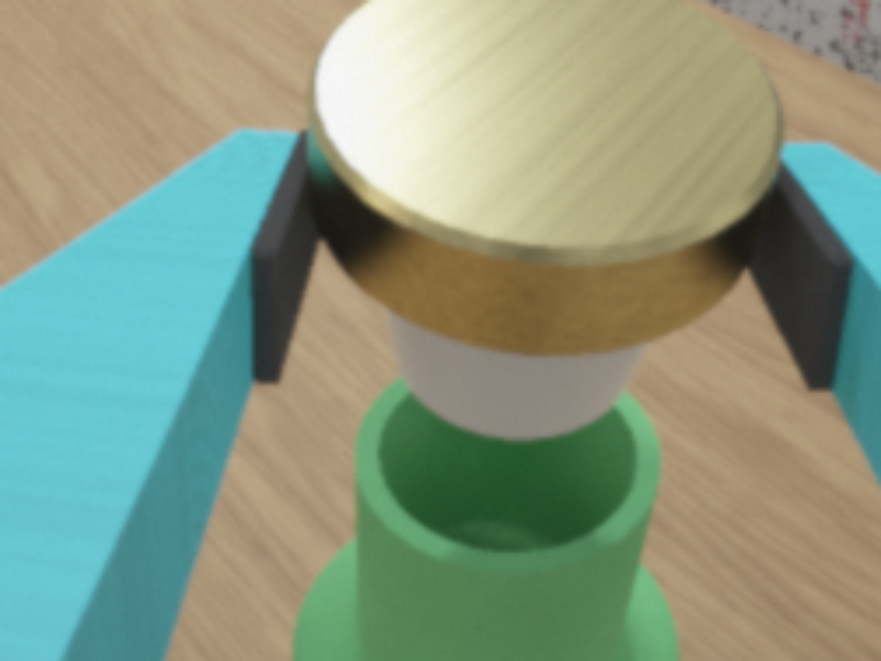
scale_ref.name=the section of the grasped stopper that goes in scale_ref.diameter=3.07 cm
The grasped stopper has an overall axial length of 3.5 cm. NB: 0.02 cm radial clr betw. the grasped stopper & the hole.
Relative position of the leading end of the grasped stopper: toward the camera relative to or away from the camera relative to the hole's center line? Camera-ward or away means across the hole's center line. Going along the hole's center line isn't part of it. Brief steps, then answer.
Bottom at (515, 342), hole at (508, 451)
Gap along the axis ≈ 21.3 mm
Pushed straight in, it lands at (502, 469)
Its miss has a component of 18.7 px toward the camera
Scale that way ≈ 6.2 px/mm
Offset = 18.7 / 6.2 = 3.0 mm
Final answer: toward
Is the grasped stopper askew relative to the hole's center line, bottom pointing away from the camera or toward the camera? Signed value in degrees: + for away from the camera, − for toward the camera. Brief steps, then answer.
If it were straight, the grasped stopper would be seen about 47° from end-on
It's seen about 41° from end-on
Its top leans 47 - 41 = 6° toward the camera, so its bottom points away from the camera
Final answer: 6
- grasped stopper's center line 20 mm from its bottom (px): (534, 207)
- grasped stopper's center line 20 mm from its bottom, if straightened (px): (527, 194)
